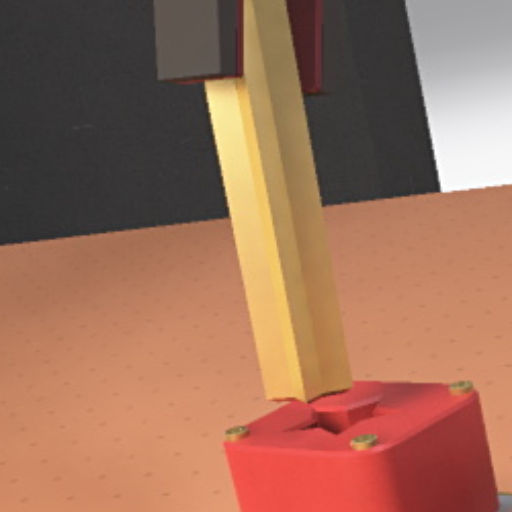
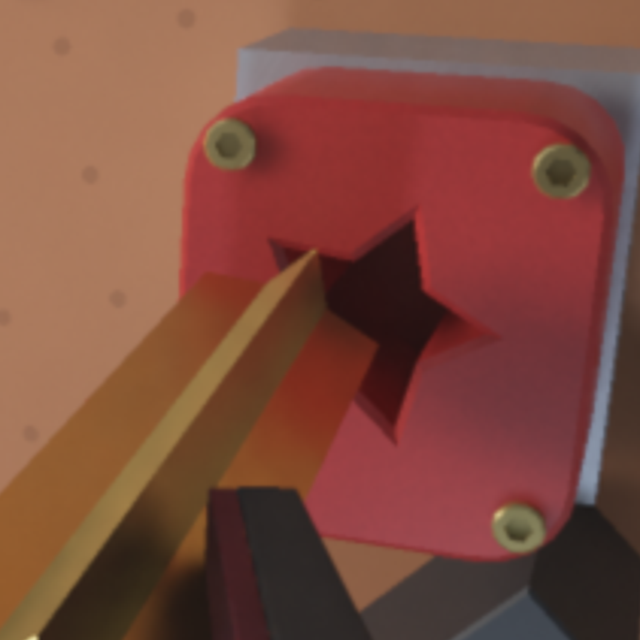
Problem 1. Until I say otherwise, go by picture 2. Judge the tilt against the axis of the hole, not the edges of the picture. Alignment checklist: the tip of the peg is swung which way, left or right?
left
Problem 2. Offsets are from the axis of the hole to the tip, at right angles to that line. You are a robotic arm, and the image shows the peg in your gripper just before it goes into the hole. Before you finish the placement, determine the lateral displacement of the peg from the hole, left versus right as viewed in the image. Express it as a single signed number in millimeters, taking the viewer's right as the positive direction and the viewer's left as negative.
-8 mm
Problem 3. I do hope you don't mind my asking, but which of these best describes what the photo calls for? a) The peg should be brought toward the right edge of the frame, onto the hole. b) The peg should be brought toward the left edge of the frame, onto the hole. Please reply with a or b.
a
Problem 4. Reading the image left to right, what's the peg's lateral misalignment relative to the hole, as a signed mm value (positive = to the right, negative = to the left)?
-8 mm
